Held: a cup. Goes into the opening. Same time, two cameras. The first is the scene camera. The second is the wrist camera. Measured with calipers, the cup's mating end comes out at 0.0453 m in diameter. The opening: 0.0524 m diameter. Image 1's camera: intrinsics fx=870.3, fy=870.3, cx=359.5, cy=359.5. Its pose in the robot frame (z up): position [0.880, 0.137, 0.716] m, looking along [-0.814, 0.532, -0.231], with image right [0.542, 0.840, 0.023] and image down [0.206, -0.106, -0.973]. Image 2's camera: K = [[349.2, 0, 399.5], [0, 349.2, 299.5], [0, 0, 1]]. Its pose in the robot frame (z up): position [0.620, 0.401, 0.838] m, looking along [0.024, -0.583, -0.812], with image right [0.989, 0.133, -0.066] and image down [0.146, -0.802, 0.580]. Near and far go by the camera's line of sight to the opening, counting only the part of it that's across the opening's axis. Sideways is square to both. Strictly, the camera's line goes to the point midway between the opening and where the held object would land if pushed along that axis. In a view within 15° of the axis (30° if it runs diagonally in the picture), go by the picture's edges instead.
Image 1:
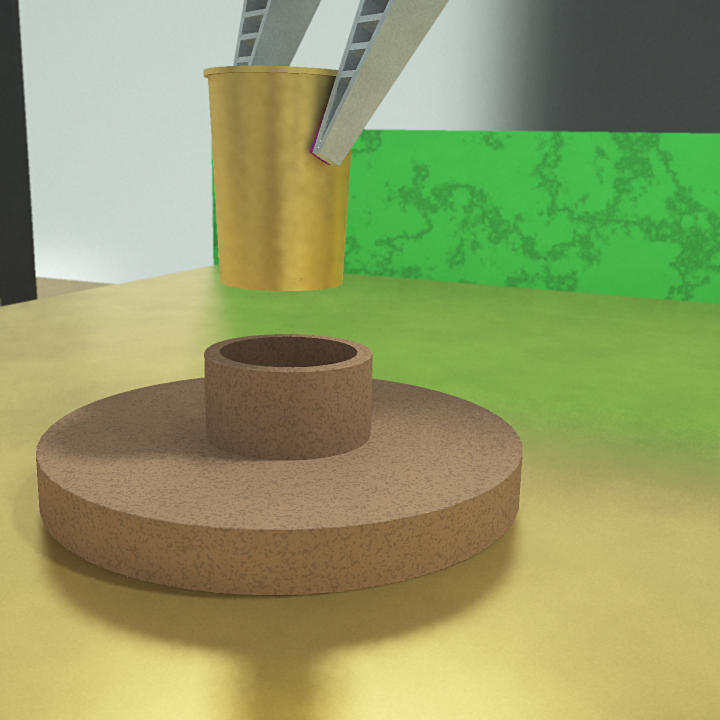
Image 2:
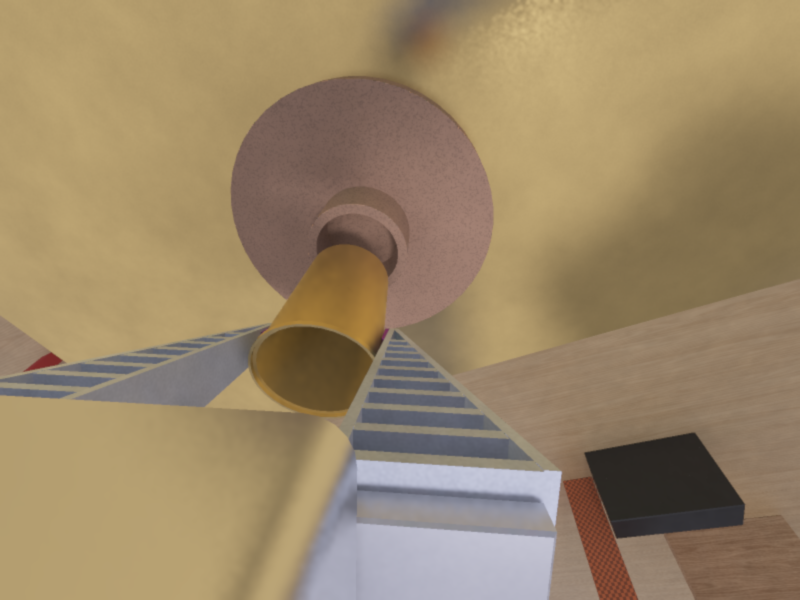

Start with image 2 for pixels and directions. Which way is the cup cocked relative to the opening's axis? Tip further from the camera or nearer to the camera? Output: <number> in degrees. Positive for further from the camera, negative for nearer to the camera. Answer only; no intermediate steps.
0
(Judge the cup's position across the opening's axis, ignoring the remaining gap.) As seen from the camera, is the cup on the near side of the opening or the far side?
far
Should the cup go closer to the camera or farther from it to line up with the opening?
Closer
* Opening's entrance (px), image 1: (289, 350)
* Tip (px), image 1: (281, 281)
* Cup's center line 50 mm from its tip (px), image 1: (282, 143)
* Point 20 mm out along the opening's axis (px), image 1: (289, 299)
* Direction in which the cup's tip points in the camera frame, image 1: [-0.02, 0.97, 0.23]
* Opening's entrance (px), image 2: (357, 252)
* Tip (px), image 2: (349, 279)
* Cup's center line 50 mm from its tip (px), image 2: (329, 337)
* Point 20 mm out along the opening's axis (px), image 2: (351, 268)
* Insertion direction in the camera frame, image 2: [0.07, -0.58, 0.81]
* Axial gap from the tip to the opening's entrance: 27 mm
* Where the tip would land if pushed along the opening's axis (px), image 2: (357, 257)
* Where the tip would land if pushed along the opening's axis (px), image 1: (281, 351)
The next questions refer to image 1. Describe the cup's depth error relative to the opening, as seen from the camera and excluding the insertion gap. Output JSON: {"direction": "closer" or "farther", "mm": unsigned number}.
{"direction": "closer", "mm": 2}
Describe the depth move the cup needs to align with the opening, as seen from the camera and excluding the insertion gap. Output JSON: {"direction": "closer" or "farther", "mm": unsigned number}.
{"direction": "farther", "mm": 2}
